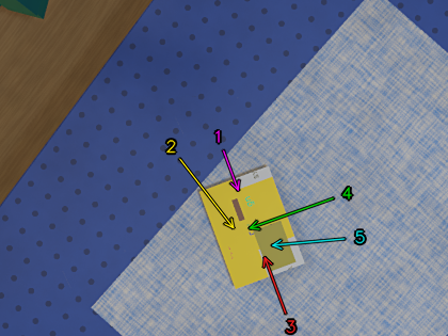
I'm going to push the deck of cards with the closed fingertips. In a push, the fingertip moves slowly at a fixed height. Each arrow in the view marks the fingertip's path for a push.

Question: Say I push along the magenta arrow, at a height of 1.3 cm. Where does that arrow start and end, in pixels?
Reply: From (223, 150) to (238, 189)

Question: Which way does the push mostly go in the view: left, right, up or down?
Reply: down

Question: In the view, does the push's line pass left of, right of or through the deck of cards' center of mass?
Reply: Through it

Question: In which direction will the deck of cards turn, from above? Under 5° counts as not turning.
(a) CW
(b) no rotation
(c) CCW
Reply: b
